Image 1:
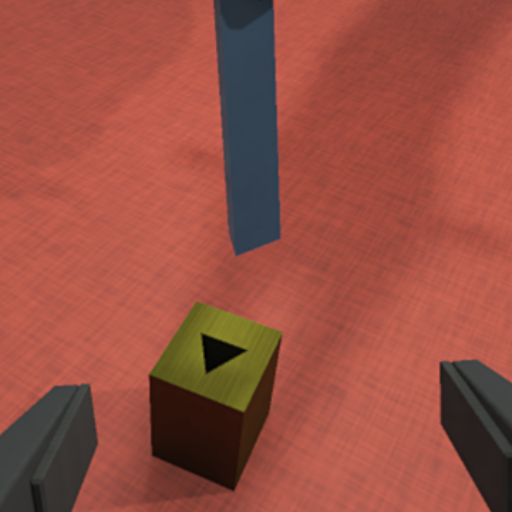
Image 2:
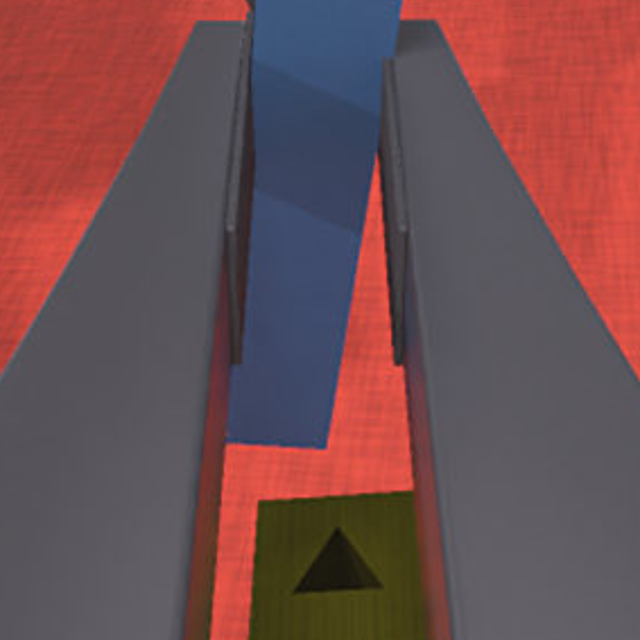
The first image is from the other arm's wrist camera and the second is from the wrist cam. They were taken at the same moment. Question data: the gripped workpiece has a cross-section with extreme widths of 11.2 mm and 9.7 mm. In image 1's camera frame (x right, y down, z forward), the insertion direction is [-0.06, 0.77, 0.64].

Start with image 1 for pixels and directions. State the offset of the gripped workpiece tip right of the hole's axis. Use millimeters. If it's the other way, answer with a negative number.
4.2
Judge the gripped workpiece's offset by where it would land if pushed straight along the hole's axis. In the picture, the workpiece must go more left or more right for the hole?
More left
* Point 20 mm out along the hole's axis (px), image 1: (223, 288)
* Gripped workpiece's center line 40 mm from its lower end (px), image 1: (237, 29)
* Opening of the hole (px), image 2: (337, 568)
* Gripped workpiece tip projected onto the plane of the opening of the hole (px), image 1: (237, 344)
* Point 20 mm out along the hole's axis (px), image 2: (317, 459)
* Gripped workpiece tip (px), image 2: (277, 421)
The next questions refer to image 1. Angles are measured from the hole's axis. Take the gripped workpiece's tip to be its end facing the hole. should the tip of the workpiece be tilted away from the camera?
yes
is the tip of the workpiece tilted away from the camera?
no
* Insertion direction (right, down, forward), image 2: [0.14, 0.84, 0.53]
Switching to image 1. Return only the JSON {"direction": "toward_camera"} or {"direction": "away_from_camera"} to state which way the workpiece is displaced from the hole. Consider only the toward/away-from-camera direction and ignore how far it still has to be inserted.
{"direction": "away_from_camera"}
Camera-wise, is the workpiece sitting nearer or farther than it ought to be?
farther
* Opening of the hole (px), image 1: (218, 352)
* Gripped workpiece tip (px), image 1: (248, 242)
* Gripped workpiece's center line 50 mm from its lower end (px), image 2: (313, 108)
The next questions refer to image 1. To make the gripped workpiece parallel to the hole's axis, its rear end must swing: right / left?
Right
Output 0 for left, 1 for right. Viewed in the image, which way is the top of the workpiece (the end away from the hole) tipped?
0
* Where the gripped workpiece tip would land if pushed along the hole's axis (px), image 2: (313, 595)
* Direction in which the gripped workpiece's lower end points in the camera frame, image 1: [0.06, 0.91, 0.41]
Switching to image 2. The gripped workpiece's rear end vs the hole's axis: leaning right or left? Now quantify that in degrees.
Right, 10.0°
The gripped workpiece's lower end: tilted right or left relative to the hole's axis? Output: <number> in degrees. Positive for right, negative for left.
-10.0
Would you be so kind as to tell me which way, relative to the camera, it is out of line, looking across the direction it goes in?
Toward the camera
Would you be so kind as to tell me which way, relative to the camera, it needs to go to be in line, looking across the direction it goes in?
Away from the camera
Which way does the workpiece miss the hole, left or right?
left
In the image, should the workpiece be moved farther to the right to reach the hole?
Yes
